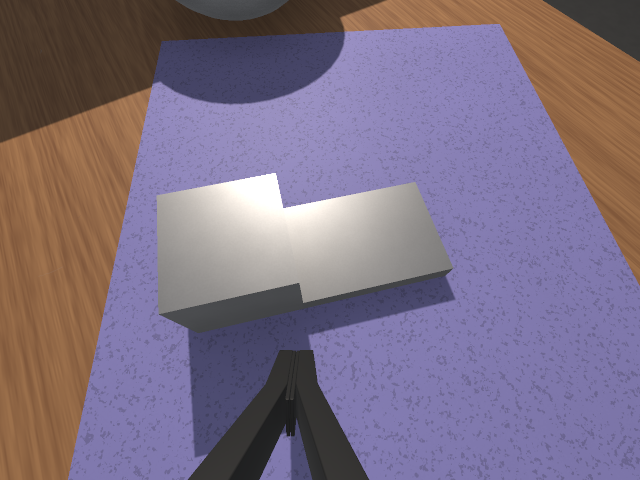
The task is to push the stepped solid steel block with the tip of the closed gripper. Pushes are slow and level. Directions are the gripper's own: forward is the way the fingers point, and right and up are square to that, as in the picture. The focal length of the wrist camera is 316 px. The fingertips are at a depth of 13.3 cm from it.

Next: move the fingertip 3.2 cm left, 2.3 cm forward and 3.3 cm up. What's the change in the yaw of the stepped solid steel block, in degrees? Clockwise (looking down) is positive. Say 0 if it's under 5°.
18

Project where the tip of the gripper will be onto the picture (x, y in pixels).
[230, 275]

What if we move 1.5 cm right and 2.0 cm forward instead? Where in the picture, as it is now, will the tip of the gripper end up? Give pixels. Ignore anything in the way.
[330, 341]

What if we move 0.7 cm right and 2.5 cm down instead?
[314, 418]

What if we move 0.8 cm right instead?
[315, 364]

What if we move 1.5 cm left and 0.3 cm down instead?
[260, 371]
